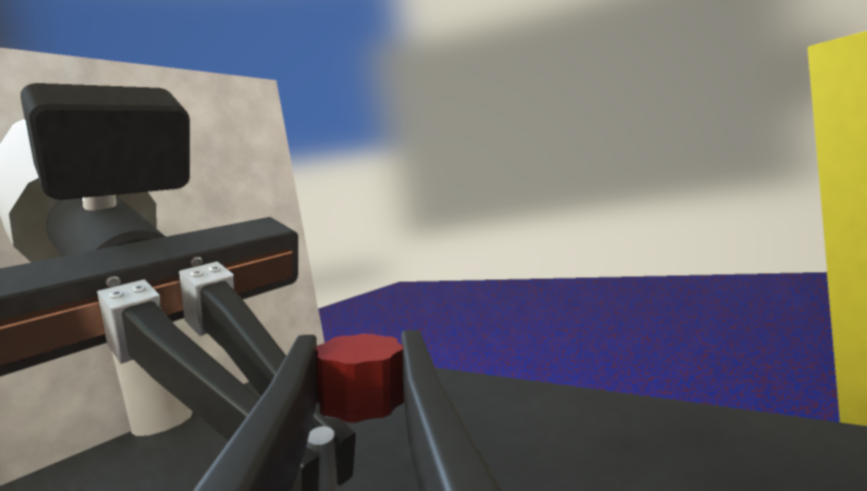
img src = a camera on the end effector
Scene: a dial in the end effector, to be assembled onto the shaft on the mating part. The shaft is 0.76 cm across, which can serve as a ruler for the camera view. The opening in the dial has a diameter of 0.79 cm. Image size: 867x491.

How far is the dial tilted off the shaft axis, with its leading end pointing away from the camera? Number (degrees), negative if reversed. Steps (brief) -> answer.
If it were straight, the dial would be seen about 54° from end-on
It's seen about 65° from end-on
Its back end leans 65 - 54 = 11° away from the camera, so its leading end points toward the camera
Final answer: -11
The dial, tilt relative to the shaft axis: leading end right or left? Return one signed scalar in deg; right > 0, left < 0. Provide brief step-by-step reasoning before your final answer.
Leading end at (360, 401)
10 mm back along its center line: (360, 368)
If it were straight, that would be at (359, 371)
The difference has a component of 0.9 px right
At about 3.54 px/mm, that's 0.9 / 3.54 = 0.3 mm
Its back end leans asin(0.3 / 10) = 2° that way, so its leading end points left
Final answer: -2
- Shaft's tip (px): (320, 435)
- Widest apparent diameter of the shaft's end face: 27 px
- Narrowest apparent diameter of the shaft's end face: 17 px
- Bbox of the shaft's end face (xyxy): [307, 426, 334, 444]
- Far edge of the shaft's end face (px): (320, 426)
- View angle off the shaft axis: 51°
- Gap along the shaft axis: 10.4 mm
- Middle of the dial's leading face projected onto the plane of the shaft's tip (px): (361, 431)
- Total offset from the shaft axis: 11.9 mm
